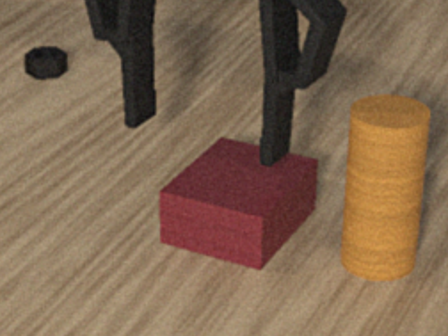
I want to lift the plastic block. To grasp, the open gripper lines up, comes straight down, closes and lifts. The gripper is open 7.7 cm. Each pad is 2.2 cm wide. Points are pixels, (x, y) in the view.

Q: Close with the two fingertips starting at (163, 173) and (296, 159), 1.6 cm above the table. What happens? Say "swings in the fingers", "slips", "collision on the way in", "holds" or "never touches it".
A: slips
